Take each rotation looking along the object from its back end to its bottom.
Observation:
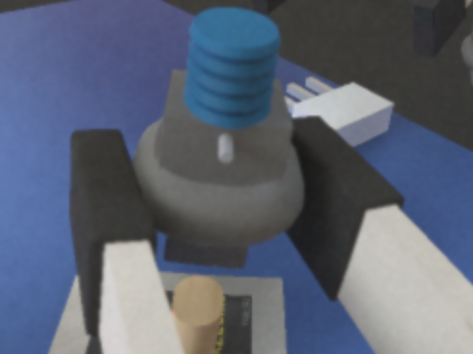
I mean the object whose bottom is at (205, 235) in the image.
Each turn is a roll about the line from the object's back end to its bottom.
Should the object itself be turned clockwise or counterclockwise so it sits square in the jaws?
Counterclockwise
